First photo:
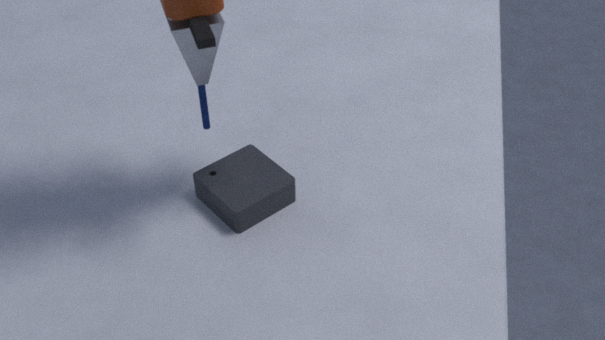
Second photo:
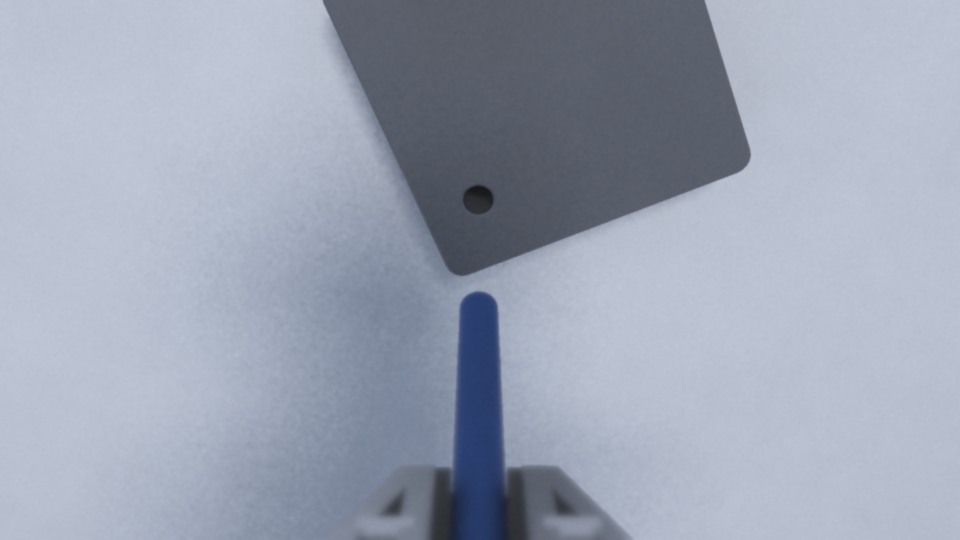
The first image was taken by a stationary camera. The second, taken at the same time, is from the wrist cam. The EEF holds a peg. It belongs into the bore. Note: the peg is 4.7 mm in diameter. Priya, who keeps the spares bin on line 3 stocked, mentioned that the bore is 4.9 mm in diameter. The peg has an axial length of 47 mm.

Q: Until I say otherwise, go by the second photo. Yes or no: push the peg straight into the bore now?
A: Yes. It's lined up and straight, so slide it straight in.
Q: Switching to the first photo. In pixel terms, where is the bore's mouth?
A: (212, 173)
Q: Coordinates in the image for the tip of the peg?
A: (206, 127)
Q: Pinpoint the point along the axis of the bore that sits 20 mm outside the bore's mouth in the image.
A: (209, 150)
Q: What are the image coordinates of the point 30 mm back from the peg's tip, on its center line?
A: (201, 88)
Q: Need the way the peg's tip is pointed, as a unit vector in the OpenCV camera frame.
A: [0.01, 0.76, 0.65]
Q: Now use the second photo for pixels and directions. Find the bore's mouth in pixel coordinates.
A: (478, 200)
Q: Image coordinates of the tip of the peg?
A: (478, 308)
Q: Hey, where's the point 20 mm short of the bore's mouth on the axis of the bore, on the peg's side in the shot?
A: (478, 247)
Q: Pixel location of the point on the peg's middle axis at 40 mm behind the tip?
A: (478, 522)
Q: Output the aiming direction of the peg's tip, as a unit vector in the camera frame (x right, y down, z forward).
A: [0.00, -0.40, 0.92]
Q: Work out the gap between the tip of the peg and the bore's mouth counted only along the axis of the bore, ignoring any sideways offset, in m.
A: 0.0396 m
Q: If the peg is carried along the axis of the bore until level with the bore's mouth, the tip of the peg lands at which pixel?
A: (478, 200)
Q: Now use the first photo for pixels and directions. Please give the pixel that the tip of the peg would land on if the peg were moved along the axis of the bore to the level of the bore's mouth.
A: (212, 173)
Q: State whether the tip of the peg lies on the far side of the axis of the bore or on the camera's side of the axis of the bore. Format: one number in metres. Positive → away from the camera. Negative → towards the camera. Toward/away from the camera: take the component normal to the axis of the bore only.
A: -0.0001
